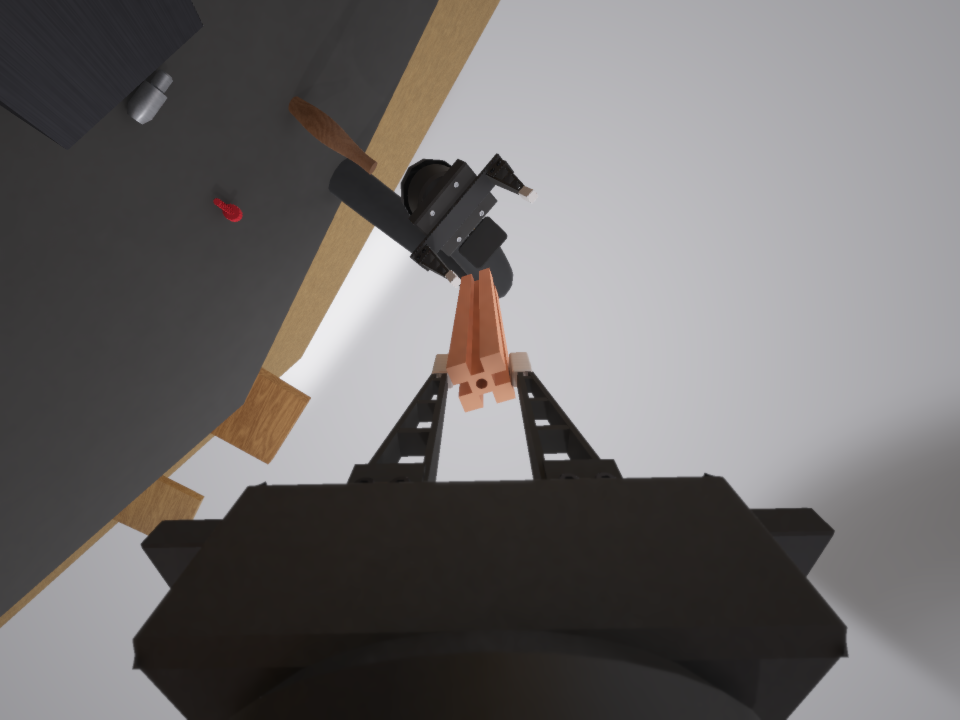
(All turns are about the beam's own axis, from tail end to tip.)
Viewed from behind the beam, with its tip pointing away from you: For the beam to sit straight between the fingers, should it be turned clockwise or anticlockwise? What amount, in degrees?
17.4° clockwise

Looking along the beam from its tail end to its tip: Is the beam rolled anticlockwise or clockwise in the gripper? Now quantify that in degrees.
17.4° anticlockwise

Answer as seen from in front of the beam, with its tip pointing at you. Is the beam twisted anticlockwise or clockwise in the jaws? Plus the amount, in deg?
17.4° clockwise
